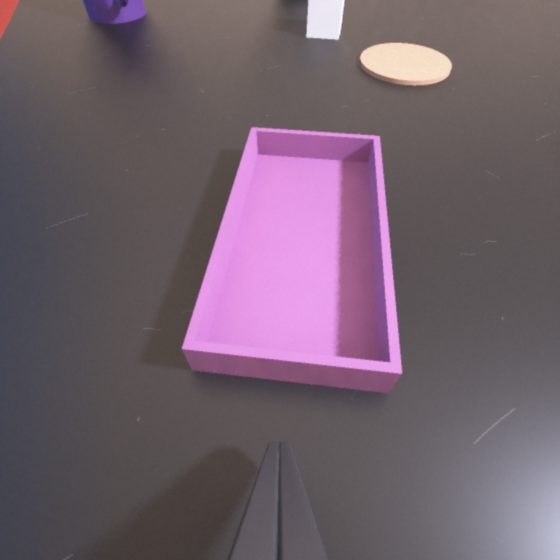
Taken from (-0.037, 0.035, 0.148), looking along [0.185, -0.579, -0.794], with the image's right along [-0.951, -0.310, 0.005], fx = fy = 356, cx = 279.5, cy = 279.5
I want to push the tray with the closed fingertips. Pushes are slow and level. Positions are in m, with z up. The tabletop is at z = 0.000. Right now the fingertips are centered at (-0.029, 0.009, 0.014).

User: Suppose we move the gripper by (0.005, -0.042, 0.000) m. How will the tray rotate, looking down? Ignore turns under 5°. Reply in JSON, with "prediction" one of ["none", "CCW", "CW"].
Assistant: {"prediction": "none"}

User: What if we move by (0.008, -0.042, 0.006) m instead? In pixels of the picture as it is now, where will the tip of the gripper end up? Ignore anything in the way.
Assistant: (291, 335)

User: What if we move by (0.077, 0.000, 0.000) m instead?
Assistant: (89, 384)

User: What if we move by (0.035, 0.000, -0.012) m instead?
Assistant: (194, 429)
